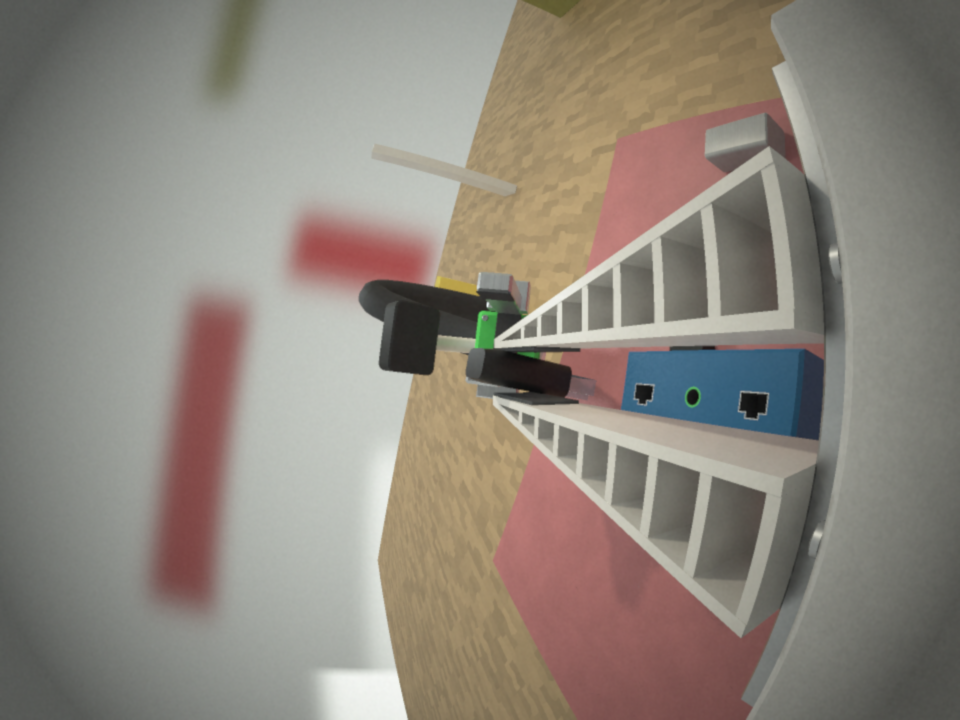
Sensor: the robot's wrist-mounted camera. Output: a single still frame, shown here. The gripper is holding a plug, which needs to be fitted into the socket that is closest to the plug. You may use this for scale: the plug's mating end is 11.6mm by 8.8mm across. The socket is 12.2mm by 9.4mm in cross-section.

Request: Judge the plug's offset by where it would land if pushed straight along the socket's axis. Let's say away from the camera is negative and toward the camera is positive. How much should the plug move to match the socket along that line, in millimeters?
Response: -3.6 mm

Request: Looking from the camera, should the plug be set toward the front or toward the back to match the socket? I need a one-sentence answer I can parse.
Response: It should be set toward the back.

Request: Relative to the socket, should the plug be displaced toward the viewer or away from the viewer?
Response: Away from the viewer

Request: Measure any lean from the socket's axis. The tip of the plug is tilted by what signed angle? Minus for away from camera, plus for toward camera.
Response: -5°

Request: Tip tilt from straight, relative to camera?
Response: 5° away from the camera.

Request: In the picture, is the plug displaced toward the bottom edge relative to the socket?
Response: Yes

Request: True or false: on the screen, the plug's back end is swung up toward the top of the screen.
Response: True
